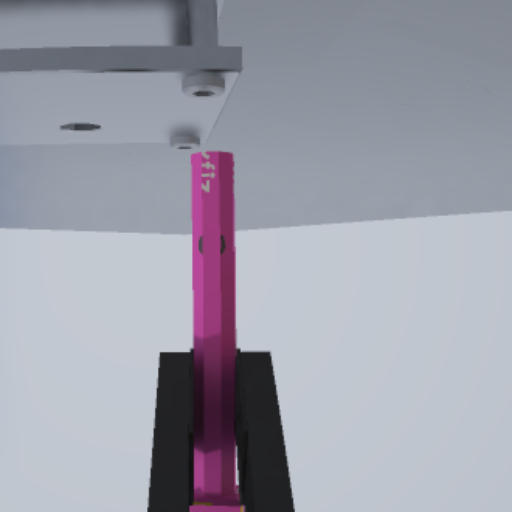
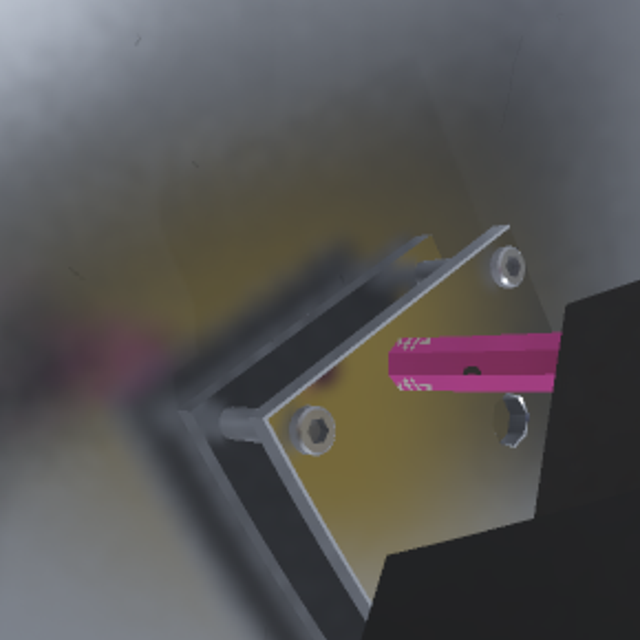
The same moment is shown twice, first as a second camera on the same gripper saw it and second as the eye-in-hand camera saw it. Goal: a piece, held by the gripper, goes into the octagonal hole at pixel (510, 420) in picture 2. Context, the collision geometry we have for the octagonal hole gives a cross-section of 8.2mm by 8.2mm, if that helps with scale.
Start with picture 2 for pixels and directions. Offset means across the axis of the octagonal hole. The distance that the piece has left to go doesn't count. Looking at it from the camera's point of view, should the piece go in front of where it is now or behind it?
behind
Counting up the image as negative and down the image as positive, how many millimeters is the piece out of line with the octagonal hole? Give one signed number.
-8.2 mm
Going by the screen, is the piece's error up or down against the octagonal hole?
The error is up on the screen.
